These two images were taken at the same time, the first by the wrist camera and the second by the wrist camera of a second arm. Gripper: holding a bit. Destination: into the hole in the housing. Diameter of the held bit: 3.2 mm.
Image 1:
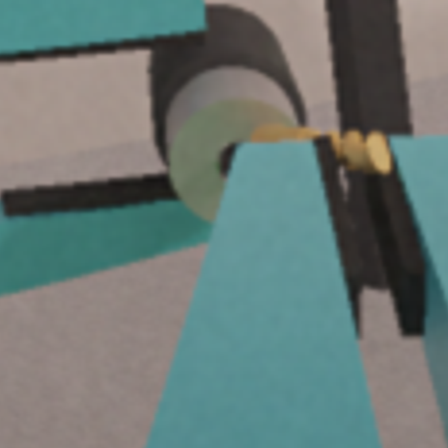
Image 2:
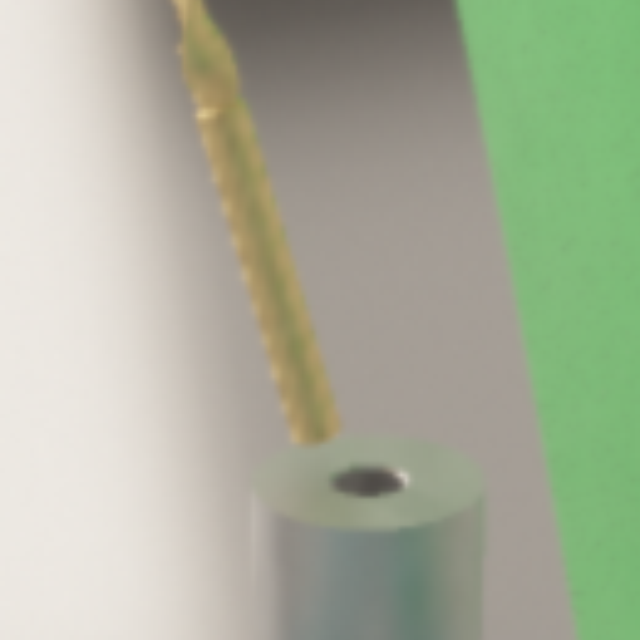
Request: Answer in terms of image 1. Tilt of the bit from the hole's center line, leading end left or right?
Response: left
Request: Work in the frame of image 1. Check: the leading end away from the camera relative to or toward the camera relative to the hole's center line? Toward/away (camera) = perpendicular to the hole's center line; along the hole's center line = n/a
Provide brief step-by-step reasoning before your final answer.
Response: Image 1: leading end at (266, 140), hole at (239, 163)
Image 2: leading end at (319, 438), hole at (368, 480)
Let g be the gap along the axis, d the offset away from image 1's camera, and s the offset to the right in image 1
s ≈ 3.4 mm
In image 1 it looks -1.7 mm out along the axis: 0.31 g + 0.95 d - 0.03 s = -1.7
In image 2 it looks 2.7 mm out along the axis: 0.92 g + 0.11 d + 0.39 s = 2.7
Solving: g = 1.8 mm, d = -2.3 mm
=> toward
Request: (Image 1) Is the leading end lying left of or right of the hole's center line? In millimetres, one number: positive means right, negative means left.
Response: 3.4
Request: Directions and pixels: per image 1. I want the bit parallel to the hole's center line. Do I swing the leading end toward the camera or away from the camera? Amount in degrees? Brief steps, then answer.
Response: Leading end at (266, 140)
30 mm back along its center line: (326, 147)
If it were straight, that would be at (295, 236)
The difference has a component of 73.7 px toward the camera
At about 10.49 px/mm, that's 73.7 / 10.49 = 7.0 mm
Its rear end leans asin(7.0 / 30) = 13° that way, so its leading end points away from the camera
=> toward, 13°
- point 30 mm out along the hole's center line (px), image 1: (263, 262)
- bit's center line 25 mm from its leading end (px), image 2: (206, 61)
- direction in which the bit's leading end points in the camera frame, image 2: [0.29, 0.96, 0.05]
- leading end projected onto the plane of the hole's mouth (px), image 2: (319, 464)
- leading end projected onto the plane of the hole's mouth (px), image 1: (264, 135)
